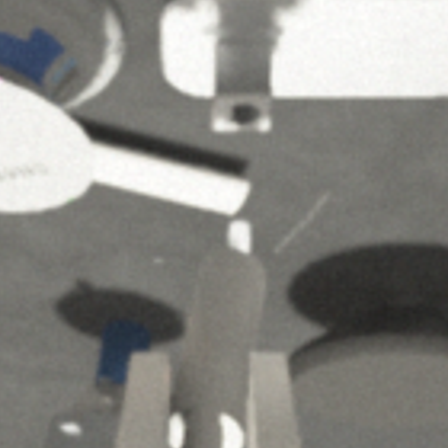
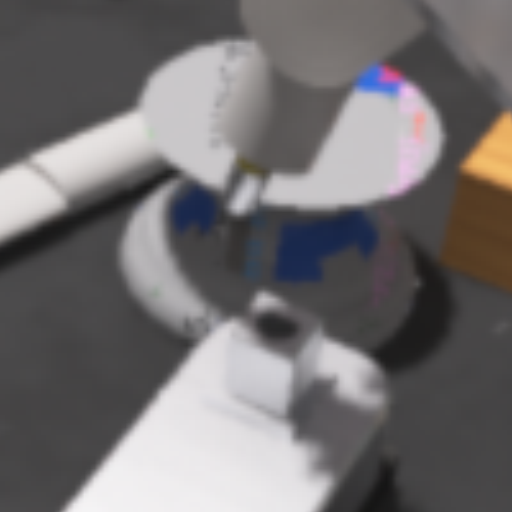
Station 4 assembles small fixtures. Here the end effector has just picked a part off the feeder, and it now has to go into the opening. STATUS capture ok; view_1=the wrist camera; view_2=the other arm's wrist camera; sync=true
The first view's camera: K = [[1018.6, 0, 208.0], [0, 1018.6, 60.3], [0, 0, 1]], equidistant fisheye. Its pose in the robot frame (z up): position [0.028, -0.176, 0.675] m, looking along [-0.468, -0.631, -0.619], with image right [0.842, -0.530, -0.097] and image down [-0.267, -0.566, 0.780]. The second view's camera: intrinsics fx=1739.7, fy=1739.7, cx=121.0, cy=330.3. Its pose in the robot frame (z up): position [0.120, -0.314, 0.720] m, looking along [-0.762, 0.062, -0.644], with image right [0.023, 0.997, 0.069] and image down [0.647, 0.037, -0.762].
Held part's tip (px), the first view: (240, 232)
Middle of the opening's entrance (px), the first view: (242, 114)
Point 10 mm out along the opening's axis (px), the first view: (243, 169)
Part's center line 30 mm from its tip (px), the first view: (211, 395)
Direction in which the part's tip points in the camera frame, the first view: [0.15, -0.59, 0.79]
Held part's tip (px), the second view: (236, 199)
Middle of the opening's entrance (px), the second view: (277, 324)
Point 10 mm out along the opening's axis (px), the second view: (284, 265)
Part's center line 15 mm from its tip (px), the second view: (284, 104)
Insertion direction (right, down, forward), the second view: [-0.02, 0.71, 0.71]
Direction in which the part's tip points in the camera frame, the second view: [-0.31, 0.67, 0.68]
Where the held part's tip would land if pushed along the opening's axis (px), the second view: (228, 301)
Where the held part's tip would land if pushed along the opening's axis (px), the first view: (238, 140)
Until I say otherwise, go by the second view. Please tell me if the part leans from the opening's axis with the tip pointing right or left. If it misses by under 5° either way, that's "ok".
Left
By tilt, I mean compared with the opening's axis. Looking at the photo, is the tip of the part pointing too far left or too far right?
It's pointing too far left.
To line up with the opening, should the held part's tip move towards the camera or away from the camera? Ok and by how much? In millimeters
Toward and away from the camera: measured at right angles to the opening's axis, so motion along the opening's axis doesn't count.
Towards, 3.3 mm
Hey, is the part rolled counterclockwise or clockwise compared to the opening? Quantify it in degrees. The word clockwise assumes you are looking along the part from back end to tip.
Can't tell exactly from this view: probably between 12° clockwise and 19° counterclockwise. I'd look again from closer, or from another side.
